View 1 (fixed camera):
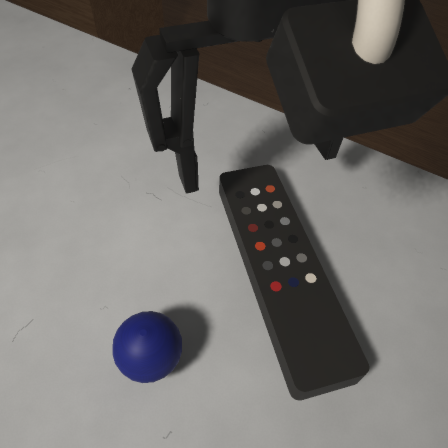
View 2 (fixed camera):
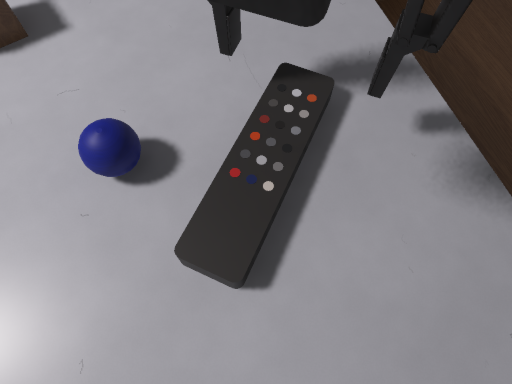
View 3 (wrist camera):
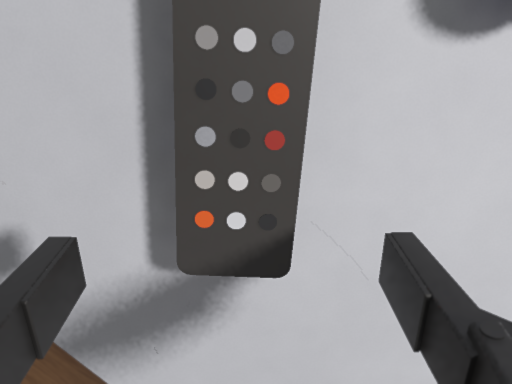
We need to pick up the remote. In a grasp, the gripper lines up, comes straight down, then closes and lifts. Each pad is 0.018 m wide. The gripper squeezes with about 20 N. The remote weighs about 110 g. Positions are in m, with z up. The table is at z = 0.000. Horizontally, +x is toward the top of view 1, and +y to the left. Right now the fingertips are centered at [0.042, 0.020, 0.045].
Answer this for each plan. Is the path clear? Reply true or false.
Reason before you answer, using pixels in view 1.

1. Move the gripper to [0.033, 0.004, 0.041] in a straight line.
Path of the gripper's tip: [259, 166] to [282, 180]
Height above the table: 0.045 m to 0.041 m
Nothing is in the way.
Answer: true
